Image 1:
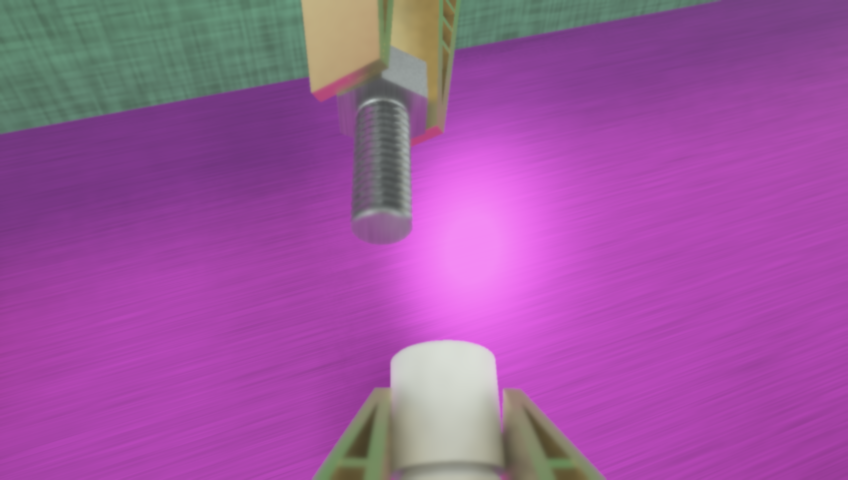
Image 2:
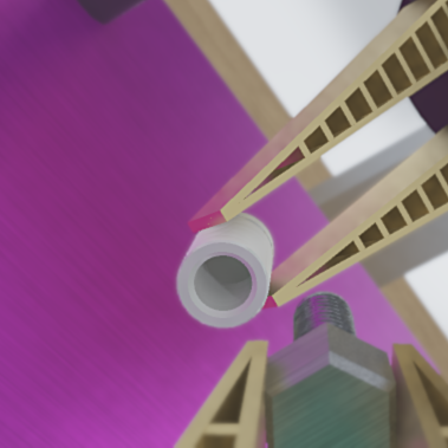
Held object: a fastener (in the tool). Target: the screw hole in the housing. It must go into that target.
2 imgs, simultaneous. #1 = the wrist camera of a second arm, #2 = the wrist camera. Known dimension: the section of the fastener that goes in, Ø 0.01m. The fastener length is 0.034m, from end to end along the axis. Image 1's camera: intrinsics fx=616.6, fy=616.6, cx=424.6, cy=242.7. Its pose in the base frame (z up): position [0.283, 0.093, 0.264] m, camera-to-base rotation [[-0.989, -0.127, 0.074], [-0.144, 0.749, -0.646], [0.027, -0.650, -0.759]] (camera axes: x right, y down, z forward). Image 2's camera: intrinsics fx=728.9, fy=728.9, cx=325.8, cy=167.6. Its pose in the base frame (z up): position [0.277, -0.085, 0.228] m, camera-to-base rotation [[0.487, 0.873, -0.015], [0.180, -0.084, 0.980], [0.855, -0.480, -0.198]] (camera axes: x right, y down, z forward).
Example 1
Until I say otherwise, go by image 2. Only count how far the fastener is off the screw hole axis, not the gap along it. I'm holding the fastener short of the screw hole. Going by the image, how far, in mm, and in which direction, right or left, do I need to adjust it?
18 mm, left

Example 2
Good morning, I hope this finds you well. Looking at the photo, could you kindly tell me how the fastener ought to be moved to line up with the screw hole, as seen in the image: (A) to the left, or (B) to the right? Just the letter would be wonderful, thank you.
A

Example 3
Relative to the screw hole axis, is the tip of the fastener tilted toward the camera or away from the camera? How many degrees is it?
0°
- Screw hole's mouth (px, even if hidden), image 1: (442, 360)
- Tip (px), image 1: (381, 229)
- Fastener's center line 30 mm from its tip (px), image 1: (382, 92)
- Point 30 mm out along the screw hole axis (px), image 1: (435, 211)
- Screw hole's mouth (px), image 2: (222, 285)
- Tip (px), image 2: (323, 318)
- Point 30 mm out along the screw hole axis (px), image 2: (199, 352)
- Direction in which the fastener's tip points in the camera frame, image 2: [-0.03, -0.17, 0.99]
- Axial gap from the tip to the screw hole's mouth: 16 mm
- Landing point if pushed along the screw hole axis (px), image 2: (320, 286)
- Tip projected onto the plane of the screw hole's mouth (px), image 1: (380, 321)
